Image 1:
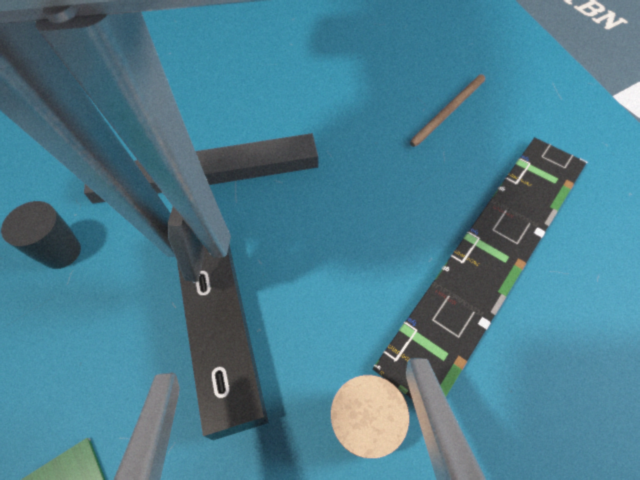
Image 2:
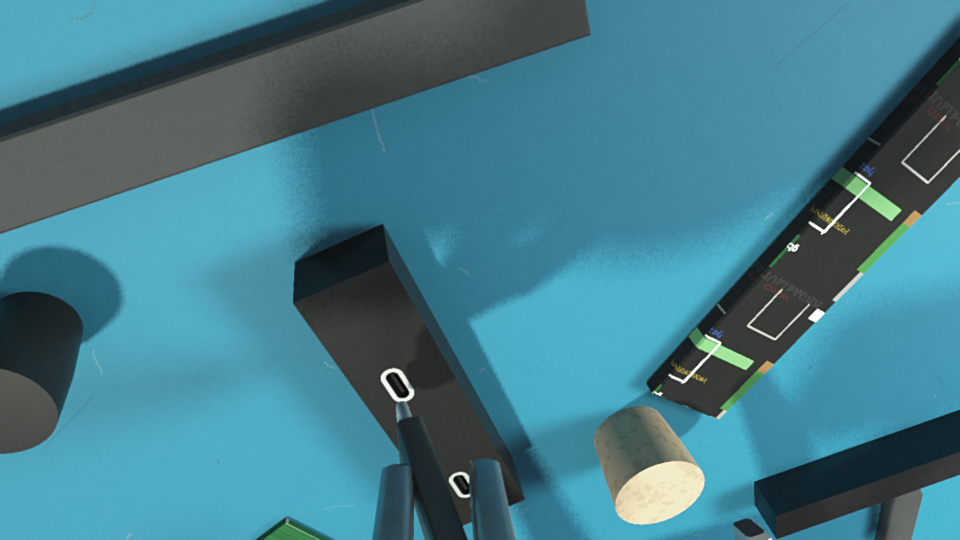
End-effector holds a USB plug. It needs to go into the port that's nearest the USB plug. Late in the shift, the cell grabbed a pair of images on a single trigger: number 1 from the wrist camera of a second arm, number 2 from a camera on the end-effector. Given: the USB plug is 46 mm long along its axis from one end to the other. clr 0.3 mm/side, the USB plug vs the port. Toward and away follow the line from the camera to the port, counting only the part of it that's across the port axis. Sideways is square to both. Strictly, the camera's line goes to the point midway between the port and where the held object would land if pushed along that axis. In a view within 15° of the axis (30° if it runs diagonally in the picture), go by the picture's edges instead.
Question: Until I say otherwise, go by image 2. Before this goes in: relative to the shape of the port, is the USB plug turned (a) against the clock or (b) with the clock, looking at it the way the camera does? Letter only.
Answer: b
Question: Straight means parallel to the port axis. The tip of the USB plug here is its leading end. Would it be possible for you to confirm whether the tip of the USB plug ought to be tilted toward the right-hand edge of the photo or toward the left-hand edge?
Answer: It ought to be tilted toward the right-hand edge.
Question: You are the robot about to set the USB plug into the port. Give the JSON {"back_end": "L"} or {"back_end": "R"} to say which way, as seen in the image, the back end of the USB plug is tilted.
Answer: {"back_end": "R"}
